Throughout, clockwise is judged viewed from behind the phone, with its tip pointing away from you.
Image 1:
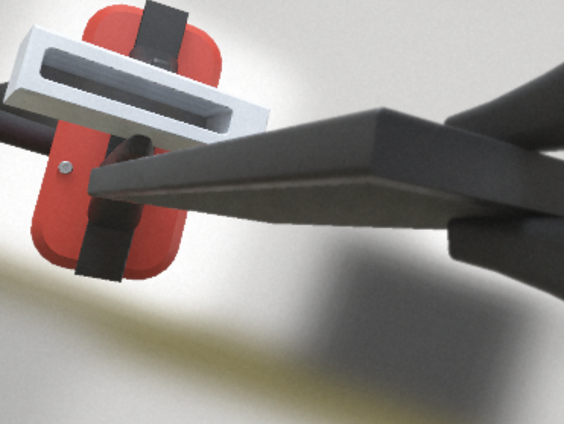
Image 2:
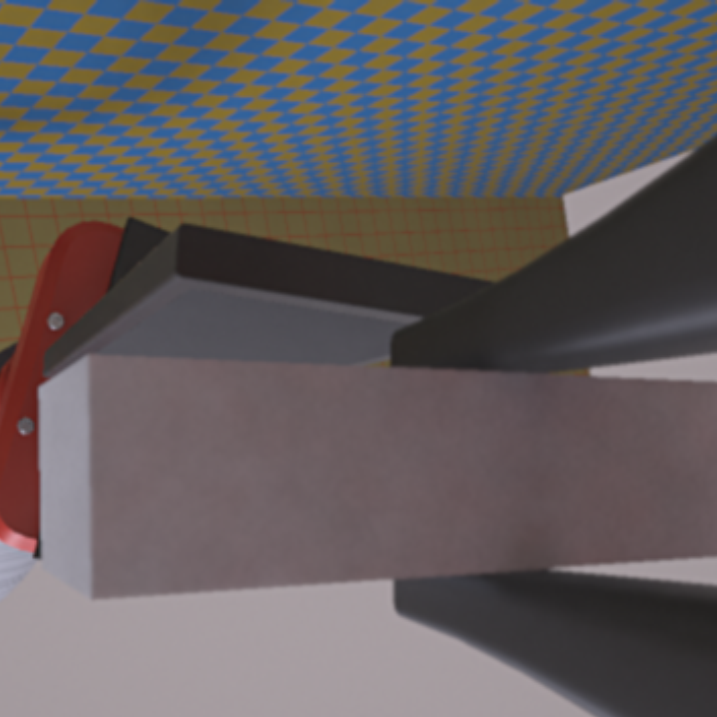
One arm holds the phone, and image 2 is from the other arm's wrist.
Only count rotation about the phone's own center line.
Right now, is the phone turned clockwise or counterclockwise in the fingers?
clockwise
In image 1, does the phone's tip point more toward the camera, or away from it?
away
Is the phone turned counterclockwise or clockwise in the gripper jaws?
clockwise
